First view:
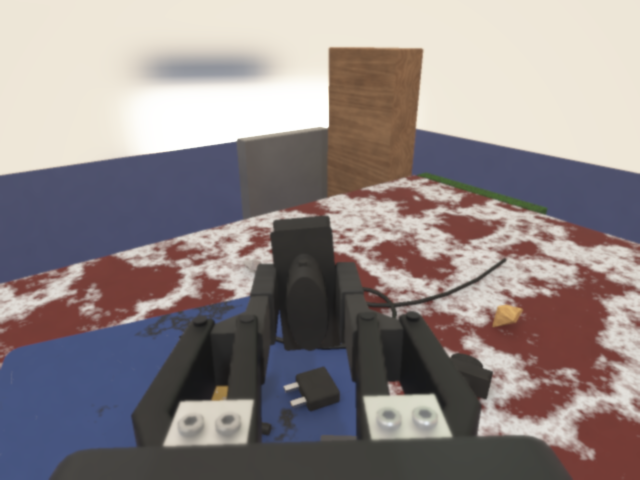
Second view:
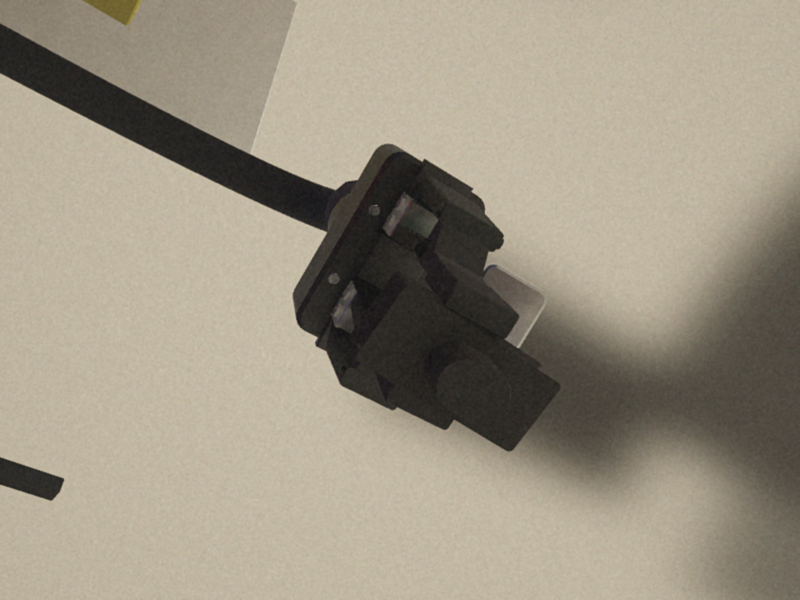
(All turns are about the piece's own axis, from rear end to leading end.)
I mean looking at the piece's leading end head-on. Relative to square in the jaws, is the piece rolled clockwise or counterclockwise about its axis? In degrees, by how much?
clockwise, 4°

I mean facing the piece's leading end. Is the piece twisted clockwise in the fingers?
yes

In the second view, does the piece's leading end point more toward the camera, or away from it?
toward

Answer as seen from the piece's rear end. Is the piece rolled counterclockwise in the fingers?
yes

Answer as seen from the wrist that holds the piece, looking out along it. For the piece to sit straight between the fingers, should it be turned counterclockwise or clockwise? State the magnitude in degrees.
clockwise, 4°
